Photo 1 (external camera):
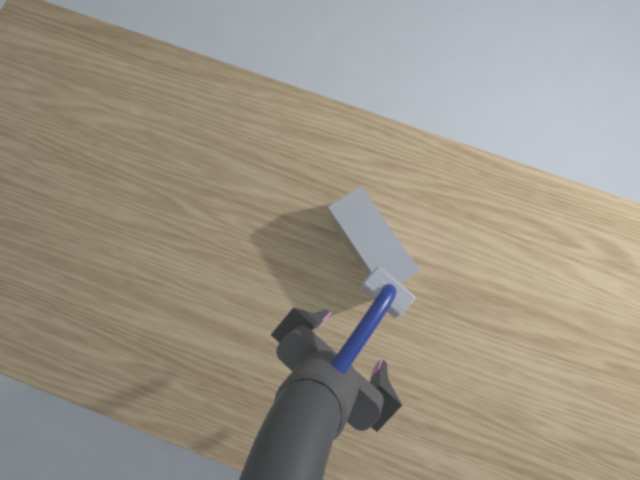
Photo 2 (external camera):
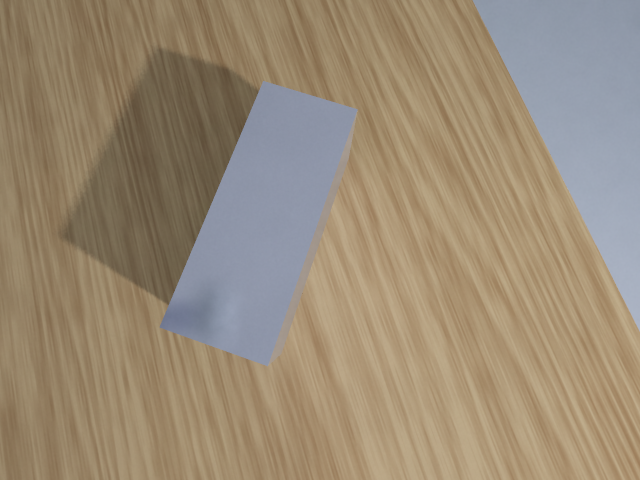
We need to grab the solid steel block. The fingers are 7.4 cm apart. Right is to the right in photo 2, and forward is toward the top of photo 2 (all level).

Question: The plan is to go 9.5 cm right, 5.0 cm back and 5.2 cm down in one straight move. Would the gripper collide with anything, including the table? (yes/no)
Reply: yes
